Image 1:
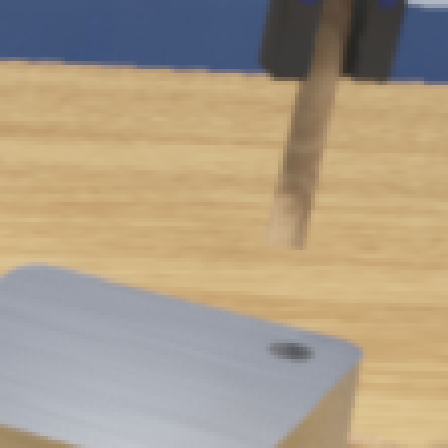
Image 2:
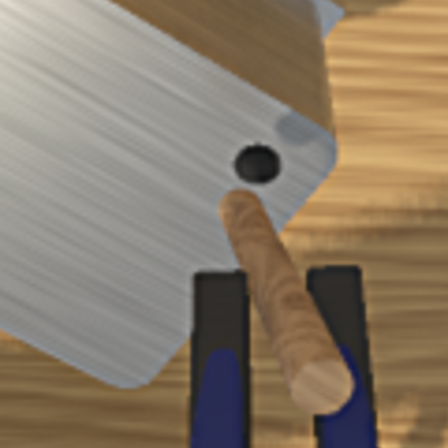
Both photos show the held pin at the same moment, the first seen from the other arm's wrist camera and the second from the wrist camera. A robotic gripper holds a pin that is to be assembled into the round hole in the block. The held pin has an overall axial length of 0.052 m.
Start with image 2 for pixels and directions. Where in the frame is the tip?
[240, 209]
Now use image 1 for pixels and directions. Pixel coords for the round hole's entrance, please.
[291, 351]
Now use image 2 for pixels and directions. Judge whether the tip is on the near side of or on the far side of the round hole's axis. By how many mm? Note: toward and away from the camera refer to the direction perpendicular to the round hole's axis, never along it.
Near side, 3.2 mm
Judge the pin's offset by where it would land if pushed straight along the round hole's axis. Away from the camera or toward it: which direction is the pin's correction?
Away from the camera.
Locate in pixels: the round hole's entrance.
[257, 165]
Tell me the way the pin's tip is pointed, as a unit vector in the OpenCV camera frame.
[-0.13, -0.24, 0.96]
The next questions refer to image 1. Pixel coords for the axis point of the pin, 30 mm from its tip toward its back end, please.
[324, 49]
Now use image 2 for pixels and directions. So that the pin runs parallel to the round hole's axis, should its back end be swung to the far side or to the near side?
Far side
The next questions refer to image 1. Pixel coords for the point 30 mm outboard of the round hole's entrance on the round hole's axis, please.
[319, 163]
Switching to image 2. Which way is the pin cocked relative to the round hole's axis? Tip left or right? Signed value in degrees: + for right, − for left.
-9
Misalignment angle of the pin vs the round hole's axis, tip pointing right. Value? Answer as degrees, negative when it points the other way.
-9
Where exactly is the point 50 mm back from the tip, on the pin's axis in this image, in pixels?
[316, 376]
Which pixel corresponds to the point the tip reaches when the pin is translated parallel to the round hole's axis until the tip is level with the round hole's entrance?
[240, 146]
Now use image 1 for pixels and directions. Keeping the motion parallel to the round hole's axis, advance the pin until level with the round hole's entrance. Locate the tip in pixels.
[270, 343]
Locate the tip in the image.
[283, 246]
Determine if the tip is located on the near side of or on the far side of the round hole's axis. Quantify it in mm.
Far side, 2.2 mm
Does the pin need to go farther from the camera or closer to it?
Closer to the camera, by 2.2 mm.
